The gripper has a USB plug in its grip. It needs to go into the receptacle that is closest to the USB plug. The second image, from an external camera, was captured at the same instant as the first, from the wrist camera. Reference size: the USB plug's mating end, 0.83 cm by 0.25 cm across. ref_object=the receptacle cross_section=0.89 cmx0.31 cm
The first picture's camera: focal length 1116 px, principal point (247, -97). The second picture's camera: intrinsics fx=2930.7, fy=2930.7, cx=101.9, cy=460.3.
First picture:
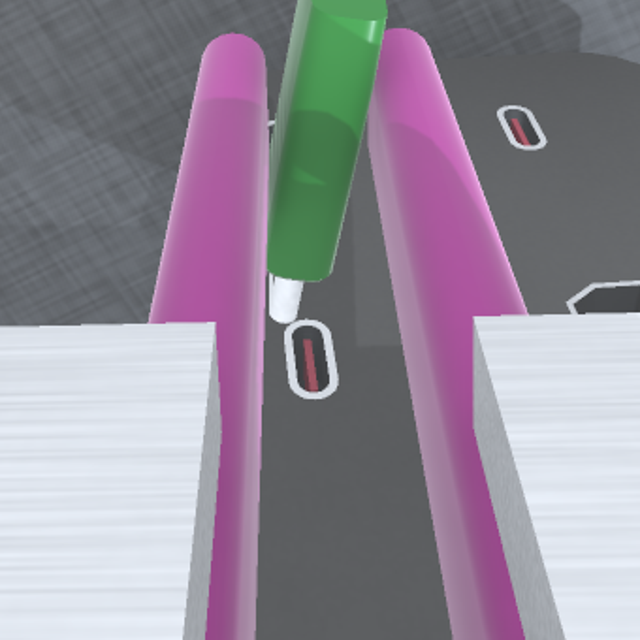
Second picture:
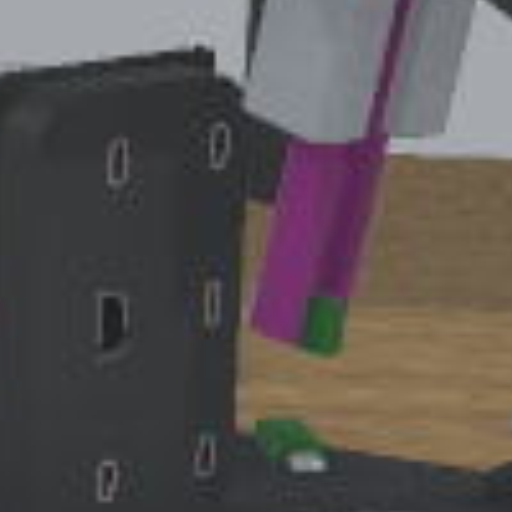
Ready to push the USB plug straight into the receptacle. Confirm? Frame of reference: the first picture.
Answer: Not yet. Tilt the USB plug's back end 10.7° to the left, pivoting on its leading end. Turn it 4.4° anticlockwise, as seen from its back end. Move the USB plug 2 mm to the right and 3 mm further from the camera. Then guide it straight in.
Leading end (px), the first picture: (282, 292)
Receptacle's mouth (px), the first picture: (310, 357)
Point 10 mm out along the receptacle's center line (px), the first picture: (308, 274)
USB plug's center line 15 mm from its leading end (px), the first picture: (309, 157)
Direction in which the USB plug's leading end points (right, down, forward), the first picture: [-0.15, 0.91, 0.39]
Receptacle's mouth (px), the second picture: (212, 303)
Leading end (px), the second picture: (252, 299)
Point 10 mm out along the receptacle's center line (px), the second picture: (241, 313)
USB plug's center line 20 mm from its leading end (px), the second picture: (301, 317)
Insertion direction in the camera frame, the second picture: [-0.66, -0.26, 0.71]
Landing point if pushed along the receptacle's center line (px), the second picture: (221, 289)
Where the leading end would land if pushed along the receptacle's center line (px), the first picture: (285, 382)
